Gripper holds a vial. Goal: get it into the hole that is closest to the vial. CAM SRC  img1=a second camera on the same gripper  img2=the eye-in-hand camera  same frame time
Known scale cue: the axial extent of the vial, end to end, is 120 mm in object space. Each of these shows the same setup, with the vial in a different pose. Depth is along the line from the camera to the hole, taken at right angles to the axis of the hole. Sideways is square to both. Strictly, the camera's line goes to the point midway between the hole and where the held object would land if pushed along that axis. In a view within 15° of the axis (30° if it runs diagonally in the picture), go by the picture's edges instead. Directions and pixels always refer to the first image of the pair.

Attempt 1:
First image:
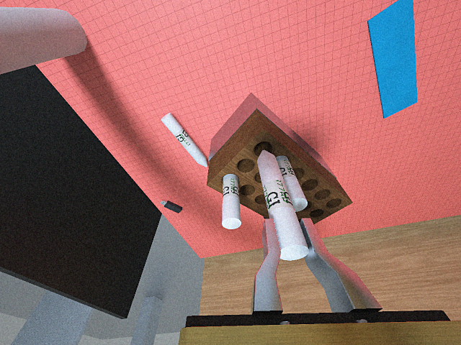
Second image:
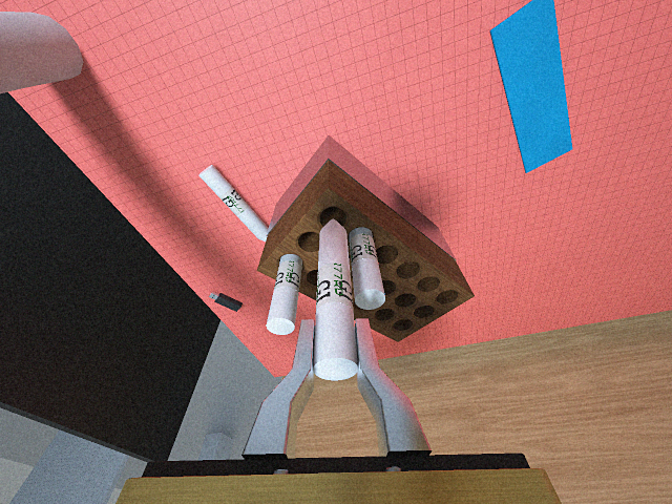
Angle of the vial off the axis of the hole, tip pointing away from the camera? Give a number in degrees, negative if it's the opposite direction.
0
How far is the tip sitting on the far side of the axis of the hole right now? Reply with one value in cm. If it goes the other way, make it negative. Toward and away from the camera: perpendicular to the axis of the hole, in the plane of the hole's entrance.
0.00
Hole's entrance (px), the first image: [263, 150]
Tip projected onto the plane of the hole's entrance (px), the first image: [263, 150]

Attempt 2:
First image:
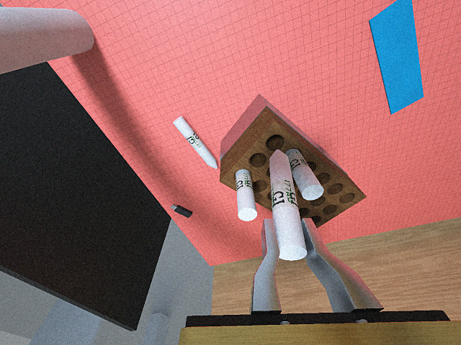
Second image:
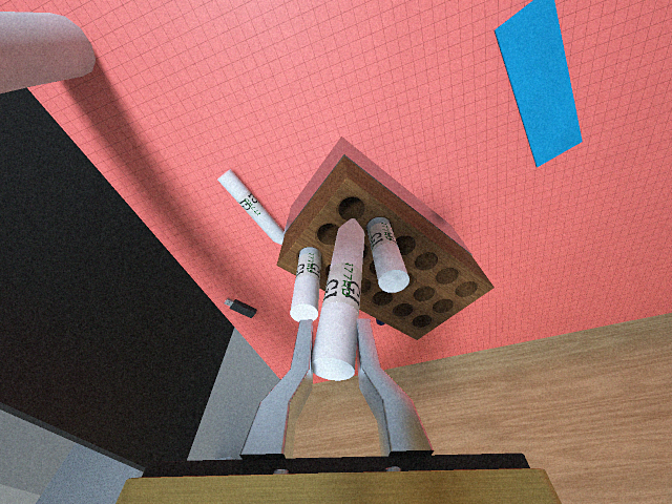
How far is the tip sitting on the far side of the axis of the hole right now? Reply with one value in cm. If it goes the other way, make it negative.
0.26
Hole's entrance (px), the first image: [275, 144]
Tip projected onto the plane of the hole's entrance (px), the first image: [275, 146]

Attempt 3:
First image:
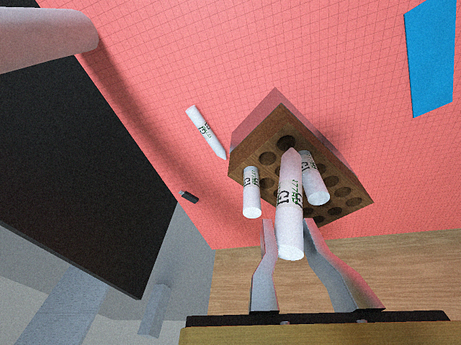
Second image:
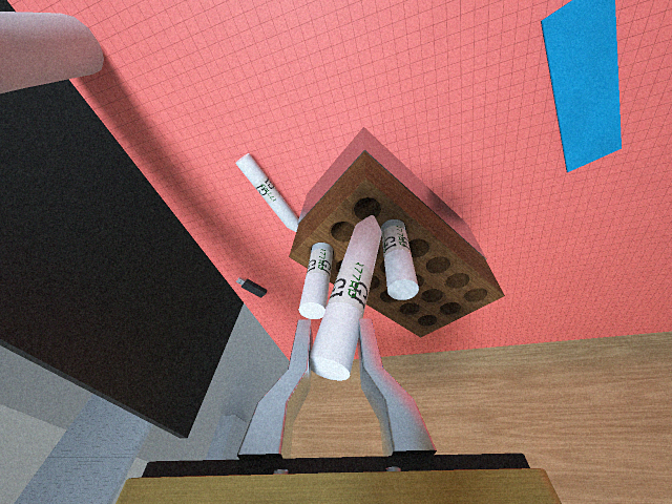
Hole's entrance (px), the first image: [286, 144]
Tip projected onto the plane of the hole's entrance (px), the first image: [289, 143]
